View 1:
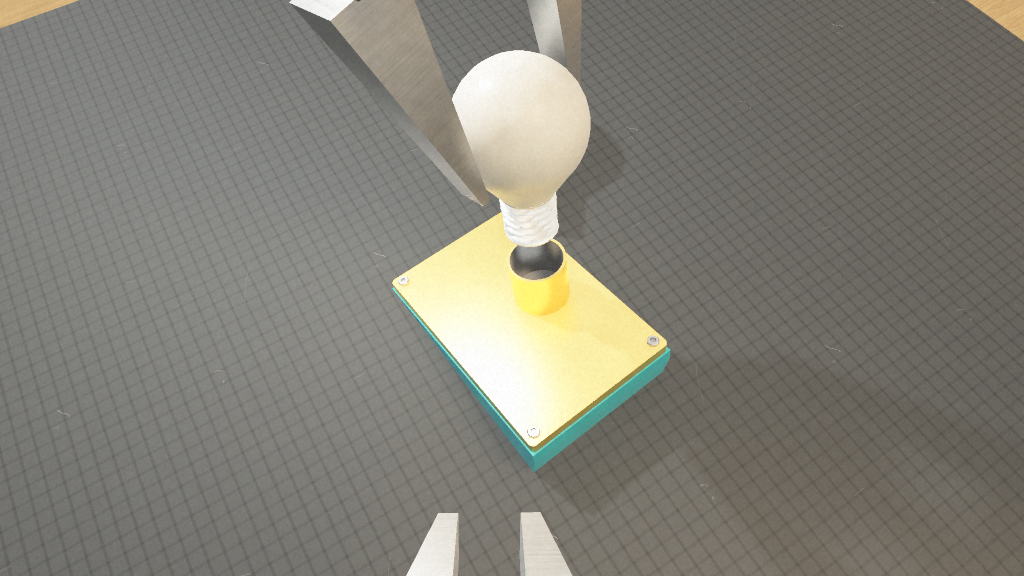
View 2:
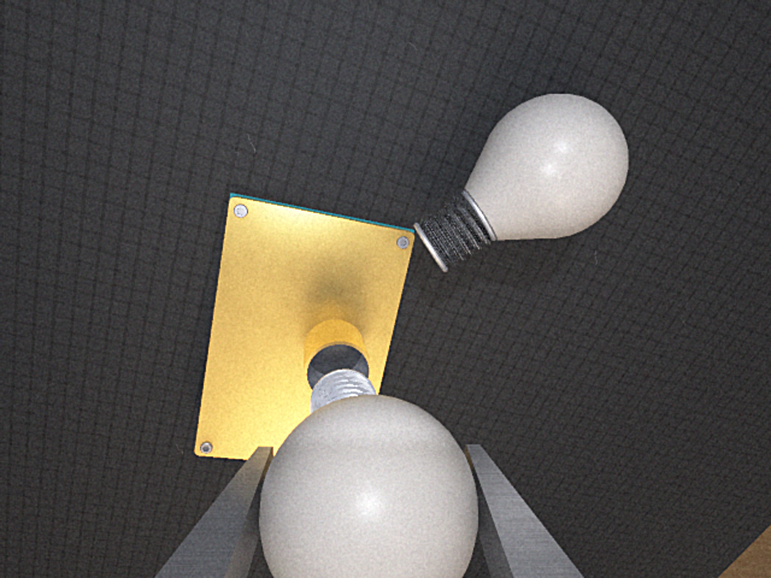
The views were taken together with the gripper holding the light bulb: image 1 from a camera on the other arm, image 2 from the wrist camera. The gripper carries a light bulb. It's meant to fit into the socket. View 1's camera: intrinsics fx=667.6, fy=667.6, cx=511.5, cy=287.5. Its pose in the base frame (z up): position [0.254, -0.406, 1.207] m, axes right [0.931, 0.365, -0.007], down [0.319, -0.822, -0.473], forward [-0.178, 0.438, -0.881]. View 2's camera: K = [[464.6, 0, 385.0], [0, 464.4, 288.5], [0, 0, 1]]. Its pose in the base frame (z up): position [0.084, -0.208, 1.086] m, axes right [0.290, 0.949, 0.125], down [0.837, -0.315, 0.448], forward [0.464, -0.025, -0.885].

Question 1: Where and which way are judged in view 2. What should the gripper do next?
Swing the light bulb's tail end 2.1° left, pivoting on its leading end. Then push it straight in.
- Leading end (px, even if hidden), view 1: (531, 228)
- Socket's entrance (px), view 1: (536, 258)
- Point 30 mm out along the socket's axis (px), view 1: (529, 217)
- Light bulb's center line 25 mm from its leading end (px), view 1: (526, 189)
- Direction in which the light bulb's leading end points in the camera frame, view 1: [0.11, 0.63, 0.77]
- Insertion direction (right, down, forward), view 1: [0.13, 0.60, 0.79]
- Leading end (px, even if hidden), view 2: (342, 398)
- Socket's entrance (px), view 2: (338, 373)
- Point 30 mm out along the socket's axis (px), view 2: (344, 408)
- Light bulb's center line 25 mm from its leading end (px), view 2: (351, 433)
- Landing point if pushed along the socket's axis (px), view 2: (338, 373)
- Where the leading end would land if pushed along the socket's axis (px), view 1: (536, 258)
